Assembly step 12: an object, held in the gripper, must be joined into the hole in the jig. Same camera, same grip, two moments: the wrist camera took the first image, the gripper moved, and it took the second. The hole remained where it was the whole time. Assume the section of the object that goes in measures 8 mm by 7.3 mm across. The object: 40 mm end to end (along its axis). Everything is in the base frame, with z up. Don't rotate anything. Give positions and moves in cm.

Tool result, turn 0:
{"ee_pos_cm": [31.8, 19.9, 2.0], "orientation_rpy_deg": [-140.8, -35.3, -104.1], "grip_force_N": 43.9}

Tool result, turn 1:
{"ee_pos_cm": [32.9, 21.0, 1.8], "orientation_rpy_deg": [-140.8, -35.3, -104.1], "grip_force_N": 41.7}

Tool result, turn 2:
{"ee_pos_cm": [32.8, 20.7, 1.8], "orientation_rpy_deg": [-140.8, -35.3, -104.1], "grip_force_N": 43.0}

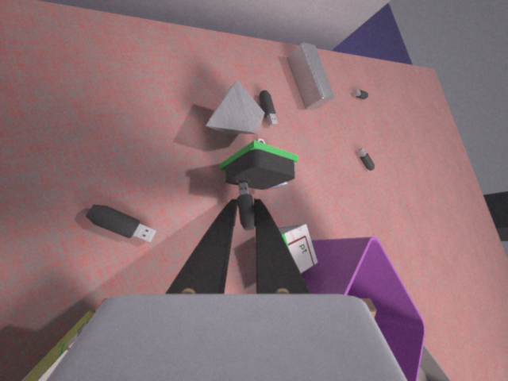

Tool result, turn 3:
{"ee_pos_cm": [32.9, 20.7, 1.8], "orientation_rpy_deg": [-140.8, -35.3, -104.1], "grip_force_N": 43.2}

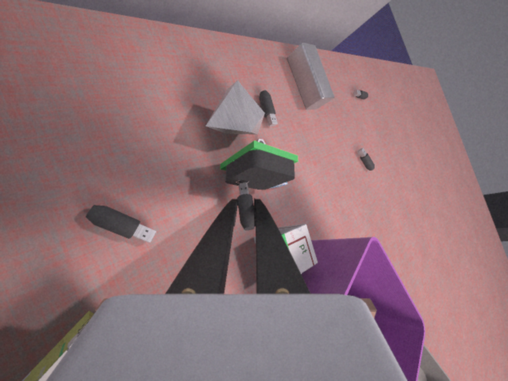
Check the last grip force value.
43.2 N

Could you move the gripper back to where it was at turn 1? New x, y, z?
[32.9, 21.0, 1.8]

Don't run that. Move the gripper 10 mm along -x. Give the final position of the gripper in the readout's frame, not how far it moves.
[31.9, 20.7, 1.8]
